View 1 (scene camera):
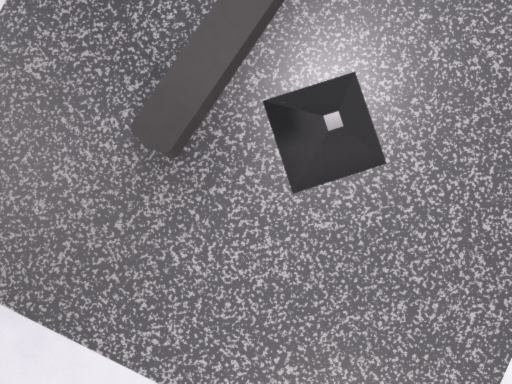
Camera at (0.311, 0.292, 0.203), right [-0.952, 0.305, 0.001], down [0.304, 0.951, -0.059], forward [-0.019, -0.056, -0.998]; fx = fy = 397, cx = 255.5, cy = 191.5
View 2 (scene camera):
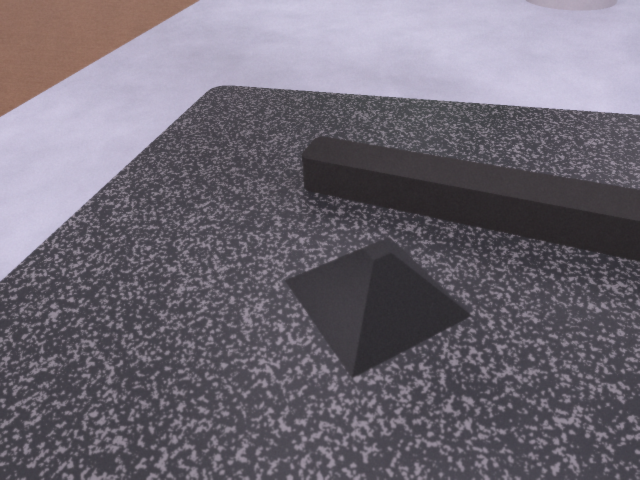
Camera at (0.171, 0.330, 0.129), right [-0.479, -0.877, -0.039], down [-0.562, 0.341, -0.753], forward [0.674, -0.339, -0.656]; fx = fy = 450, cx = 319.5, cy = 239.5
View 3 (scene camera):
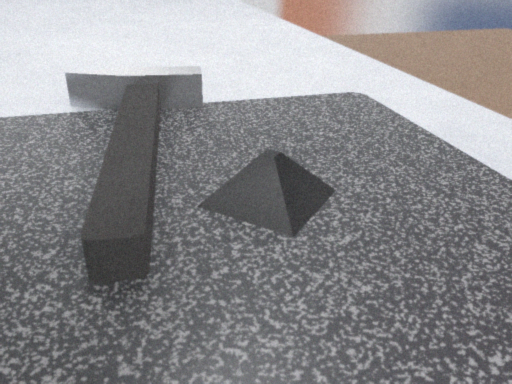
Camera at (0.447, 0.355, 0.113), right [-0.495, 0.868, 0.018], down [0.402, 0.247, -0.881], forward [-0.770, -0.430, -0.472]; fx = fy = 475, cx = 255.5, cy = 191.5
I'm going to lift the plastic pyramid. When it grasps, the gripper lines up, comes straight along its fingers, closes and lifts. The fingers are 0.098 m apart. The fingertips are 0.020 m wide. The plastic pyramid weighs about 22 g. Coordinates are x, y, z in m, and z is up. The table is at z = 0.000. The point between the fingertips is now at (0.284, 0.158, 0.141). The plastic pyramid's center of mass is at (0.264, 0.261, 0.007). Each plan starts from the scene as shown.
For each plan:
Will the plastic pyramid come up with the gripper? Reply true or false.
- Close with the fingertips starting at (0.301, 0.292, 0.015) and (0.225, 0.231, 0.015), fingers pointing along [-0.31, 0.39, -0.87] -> false
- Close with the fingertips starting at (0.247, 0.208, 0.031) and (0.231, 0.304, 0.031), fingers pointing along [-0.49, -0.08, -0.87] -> false
